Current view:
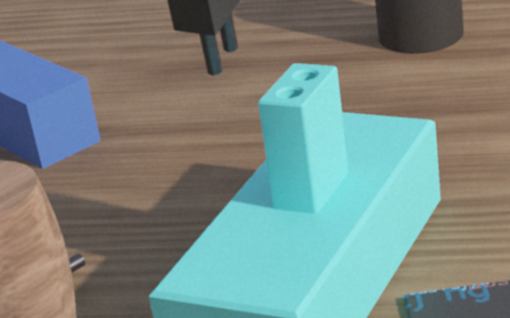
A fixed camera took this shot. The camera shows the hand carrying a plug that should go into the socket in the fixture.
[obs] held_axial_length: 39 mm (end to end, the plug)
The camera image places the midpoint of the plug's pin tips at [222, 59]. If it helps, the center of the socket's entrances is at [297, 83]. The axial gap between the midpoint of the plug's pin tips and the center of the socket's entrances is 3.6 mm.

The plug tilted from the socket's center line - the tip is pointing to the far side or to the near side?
Far side
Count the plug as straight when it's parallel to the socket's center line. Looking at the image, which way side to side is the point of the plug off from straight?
Right
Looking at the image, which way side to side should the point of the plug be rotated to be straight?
Left
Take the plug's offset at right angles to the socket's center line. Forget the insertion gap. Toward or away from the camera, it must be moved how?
Toward the camera
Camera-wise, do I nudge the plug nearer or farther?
nearer
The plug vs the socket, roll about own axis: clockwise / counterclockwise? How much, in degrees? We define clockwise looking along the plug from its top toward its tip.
0 deg
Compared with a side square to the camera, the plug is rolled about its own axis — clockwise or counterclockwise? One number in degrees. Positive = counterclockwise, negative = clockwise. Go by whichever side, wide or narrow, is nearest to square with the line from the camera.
-31
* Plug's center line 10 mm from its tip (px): [214, 18]
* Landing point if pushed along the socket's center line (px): [225, 75]
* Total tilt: 11 deg
